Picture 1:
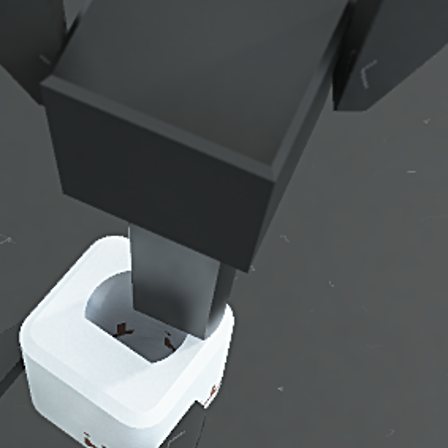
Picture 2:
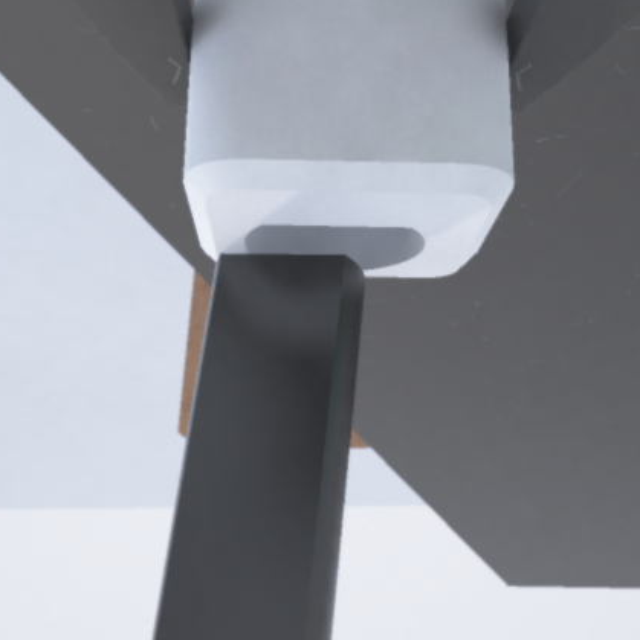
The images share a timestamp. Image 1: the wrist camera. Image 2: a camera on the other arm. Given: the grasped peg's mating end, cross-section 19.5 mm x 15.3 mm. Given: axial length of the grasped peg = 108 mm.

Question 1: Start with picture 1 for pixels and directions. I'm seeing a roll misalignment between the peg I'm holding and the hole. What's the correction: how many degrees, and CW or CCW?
12° CW
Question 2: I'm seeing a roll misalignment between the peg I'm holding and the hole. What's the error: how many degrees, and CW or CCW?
12° CCW
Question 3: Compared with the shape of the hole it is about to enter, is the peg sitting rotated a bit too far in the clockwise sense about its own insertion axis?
No
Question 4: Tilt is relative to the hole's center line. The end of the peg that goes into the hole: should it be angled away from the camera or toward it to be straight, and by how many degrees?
Toward the camera, 11°
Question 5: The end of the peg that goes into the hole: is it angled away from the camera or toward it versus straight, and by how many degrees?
Away from the camera, 11°
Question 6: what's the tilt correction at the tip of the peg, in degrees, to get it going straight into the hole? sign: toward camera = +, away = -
+11°
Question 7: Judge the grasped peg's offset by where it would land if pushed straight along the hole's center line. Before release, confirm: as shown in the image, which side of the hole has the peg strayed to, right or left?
Right
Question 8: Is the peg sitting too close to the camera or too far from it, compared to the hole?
Too far
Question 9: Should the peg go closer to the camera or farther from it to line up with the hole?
Closer
